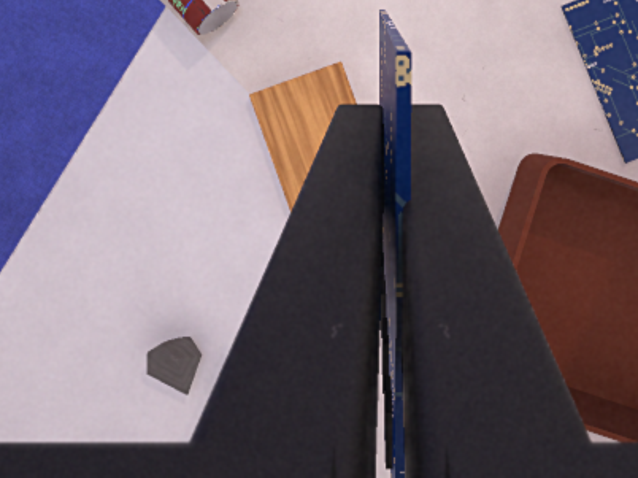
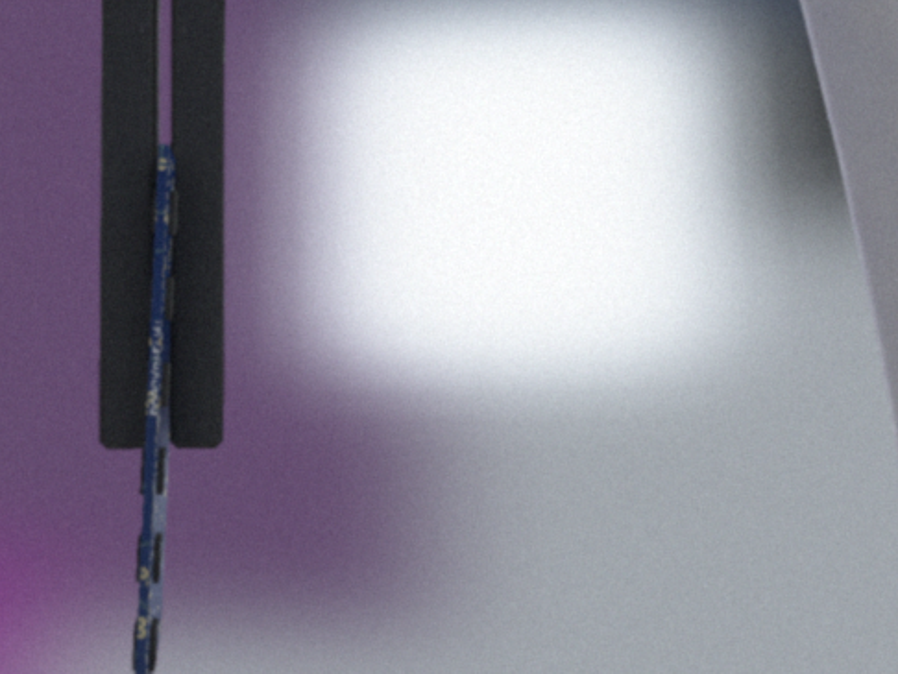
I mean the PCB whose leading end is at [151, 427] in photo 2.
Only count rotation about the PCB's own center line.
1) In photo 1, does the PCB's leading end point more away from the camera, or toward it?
Away
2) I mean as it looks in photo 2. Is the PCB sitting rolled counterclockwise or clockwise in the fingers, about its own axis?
Clockwise
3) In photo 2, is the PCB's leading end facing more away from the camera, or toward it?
Toward
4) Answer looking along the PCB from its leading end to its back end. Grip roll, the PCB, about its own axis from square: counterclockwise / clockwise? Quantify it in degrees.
Clockwise, 2 deg
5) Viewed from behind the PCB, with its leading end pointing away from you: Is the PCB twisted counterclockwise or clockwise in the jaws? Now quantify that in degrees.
Counterclockwise, 2 deg
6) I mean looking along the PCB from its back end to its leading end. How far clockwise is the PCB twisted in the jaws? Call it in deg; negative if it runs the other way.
-2
